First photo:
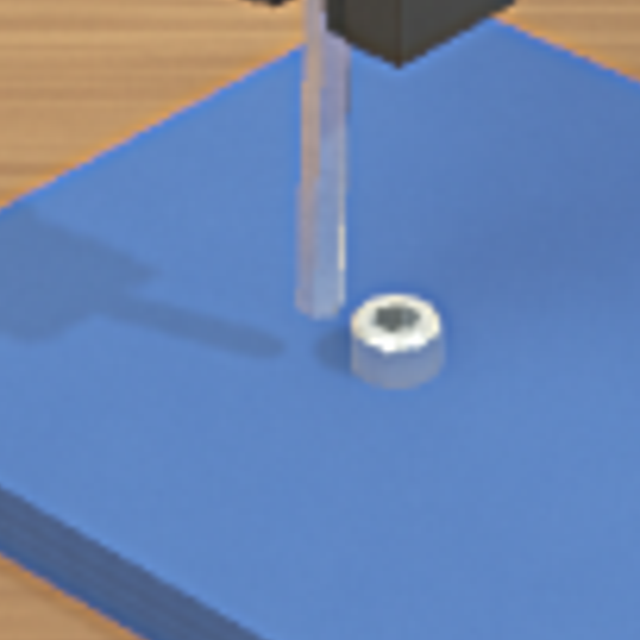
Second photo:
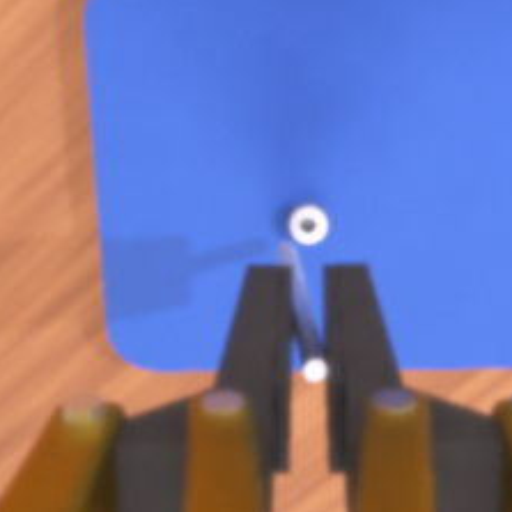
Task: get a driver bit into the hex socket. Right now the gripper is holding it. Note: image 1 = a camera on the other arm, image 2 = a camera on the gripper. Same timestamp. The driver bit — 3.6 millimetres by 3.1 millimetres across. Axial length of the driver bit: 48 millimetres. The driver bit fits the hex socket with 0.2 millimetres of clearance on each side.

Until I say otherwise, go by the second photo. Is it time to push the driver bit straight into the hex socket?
No. Swing the driver bit's back end 6 deg to the left and 2 deg nearer to the camera, pivoting on its tip. Move the driver bit 0.0040 m to the right and 0.0041 m nearer to the camera. Then slide it straight in.

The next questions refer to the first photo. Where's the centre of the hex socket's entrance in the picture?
(395,317)

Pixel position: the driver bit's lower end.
(319,306)

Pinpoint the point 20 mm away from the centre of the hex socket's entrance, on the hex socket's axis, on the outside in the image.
(394,90)

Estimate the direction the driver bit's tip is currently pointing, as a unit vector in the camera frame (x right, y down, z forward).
[-0.07, 0.78, 0.62]

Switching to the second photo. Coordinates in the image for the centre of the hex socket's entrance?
(308,225)

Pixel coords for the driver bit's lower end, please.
(285,249)

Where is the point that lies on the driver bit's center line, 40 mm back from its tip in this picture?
(309,346)

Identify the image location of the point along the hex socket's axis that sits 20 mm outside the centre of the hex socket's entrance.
(308,262)

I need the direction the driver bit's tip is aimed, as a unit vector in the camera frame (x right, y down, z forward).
[-0.11, -0.37, 0.92]

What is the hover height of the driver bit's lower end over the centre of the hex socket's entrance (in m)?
0.0012 m

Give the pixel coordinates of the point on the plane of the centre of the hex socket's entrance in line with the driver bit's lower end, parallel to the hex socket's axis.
(285,247)

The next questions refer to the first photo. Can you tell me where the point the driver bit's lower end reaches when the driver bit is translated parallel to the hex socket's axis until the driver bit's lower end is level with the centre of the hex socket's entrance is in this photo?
(319,319)

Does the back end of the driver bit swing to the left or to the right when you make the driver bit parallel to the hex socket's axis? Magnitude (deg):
Left, 3 deg

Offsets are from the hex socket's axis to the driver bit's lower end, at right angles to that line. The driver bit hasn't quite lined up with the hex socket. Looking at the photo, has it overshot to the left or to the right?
It has overshot to the left.

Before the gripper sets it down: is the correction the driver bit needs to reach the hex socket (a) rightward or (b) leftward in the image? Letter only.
a
